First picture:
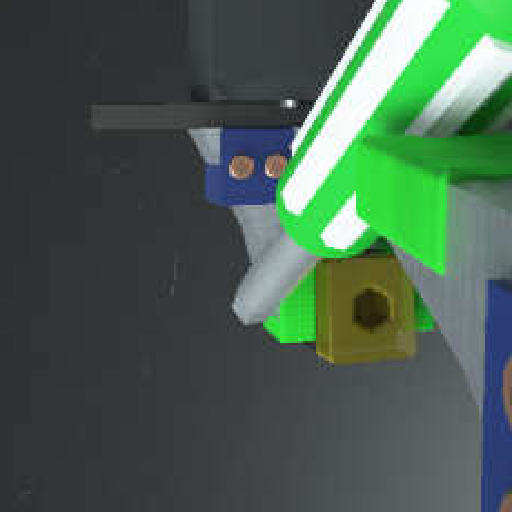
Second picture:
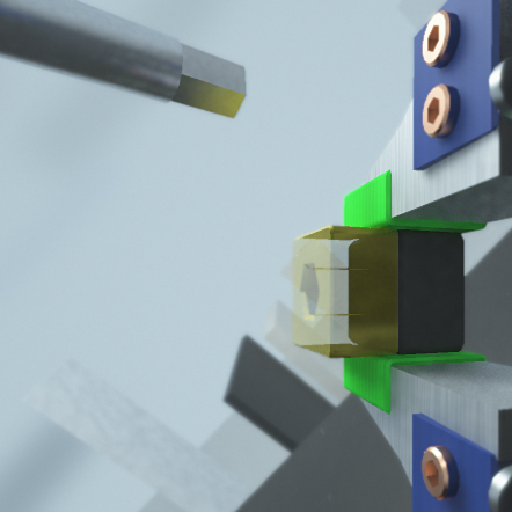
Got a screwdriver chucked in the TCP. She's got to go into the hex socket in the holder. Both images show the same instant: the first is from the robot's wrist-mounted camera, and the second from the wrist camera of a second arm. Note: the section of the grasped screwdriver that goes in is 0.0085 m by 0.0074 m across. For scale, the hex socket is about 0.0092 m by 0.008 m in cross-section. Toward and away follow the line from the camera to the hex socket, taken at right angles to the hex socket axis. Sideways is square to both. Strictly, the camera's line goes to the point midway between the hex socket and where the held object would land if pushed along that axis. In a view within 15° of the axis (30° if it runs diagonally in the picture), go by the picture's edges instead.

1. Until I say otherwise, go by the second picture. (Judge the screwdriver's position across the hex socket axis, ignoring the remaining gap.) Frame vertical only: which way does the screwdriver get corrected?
Toward the bottom

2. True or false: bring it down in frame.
True

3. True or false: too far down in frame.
False

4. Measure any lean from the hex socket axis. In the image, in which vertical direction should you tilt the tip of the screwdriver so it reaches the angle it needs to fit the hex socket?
Up

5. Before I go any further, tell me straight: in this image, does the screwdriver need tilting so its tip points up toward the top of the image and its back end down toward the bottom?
Yes

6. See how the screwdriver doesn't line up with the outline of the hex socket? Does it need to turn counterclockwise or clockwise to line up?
counterclockwise

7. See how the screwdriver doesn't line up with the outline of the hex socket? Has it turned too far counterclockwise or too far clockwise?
clockwise

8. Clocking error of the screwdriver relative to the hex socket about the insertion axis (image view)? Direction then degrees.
CW 24.0 deg

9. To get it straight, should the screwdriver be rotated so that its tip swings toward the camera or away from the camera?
Toward the camera

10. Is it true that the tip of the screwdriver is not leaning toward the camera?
Yes

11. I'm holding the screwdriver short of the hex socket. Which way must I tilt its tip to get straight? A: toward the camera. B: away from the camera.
A
